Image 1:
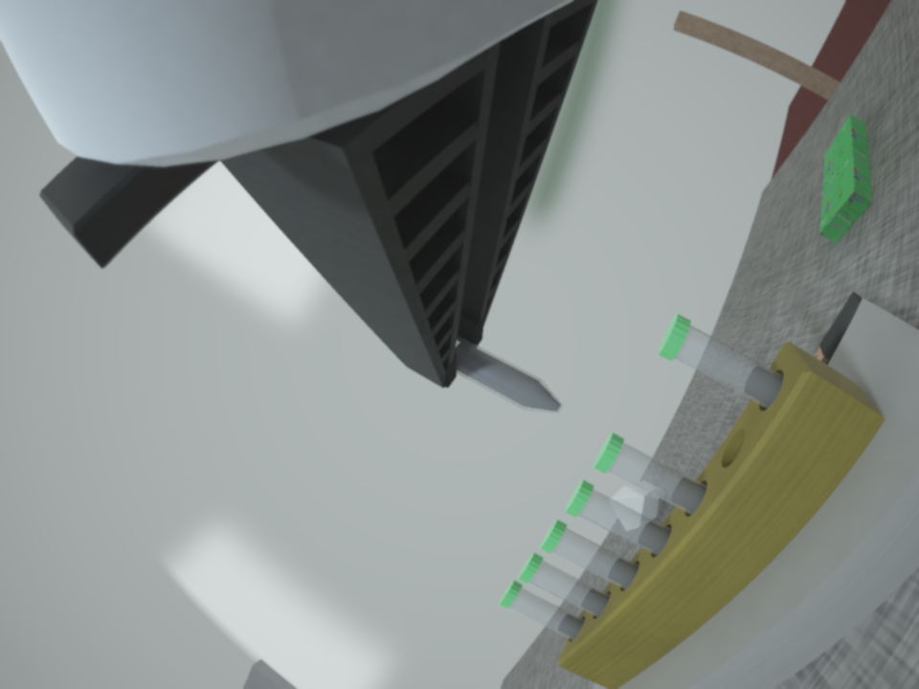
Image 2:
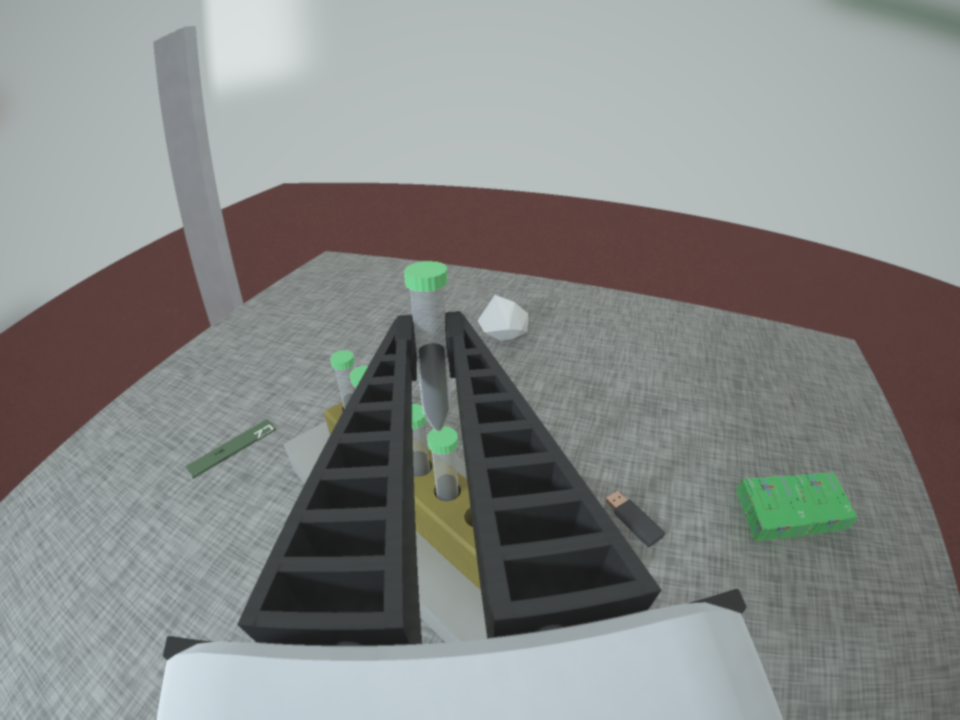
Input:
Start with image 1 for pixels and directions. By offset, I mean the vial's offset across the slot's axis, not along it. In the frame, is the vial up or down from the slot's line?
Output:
It's down from the line in the frame.

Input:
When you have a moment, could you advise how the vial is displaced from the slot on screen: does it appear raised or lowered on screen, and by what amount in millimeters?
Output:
Lowered, 16 mm

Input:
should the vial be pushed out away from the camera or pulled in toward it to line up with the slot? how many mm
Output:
pushed out away from the camera, 6 mm

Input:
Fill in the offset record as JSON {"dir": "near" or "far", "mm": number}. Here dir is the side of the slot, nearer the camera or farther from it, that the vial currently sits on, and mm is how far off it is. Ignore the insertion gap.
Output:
{"dir": "near", "mm": 6}

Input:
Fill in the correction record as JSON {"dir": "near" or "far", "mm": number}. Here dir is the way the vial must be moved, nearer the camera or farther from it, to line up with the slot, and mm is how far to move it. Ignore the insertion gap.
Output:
{"dir": "far", "mm": 6}
